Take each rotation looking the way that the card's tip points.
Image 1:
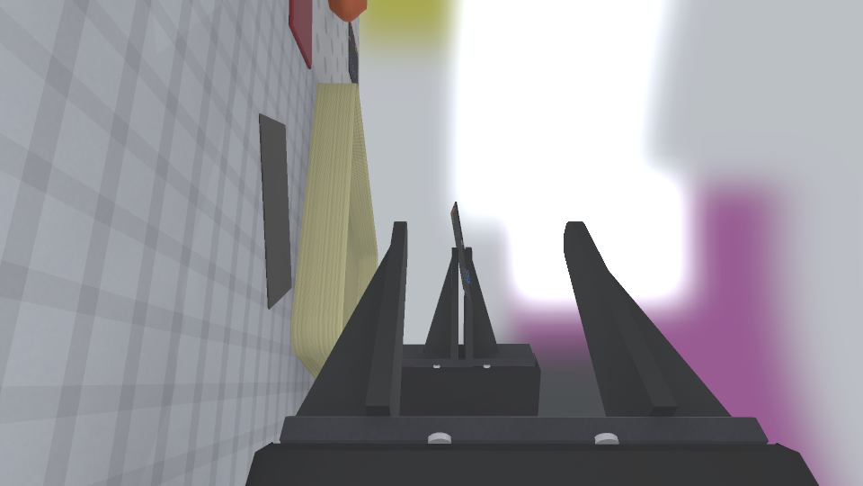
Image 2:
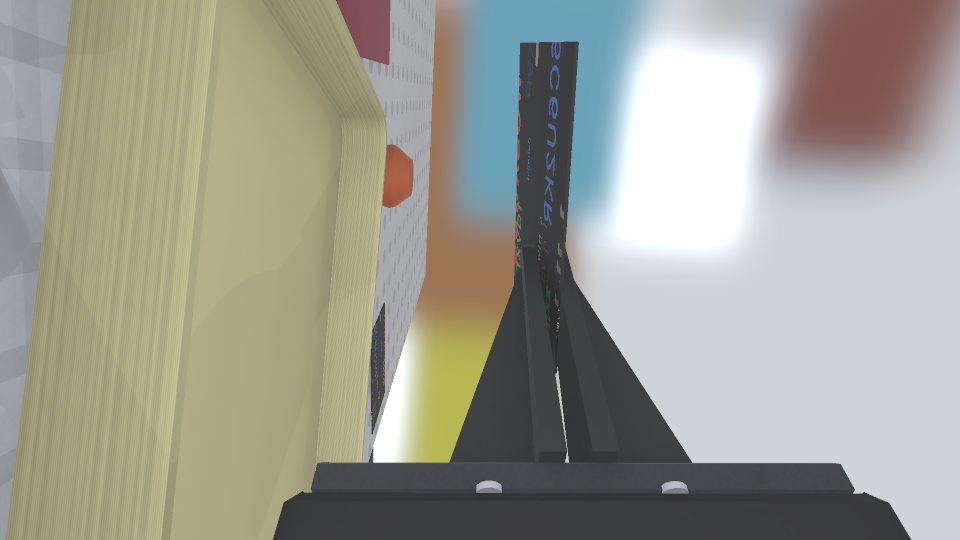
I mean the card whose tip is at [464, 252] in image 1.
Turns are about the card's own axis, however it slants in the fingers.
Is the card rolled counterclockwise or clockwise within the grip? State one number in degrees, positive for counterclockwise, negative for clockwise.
-9
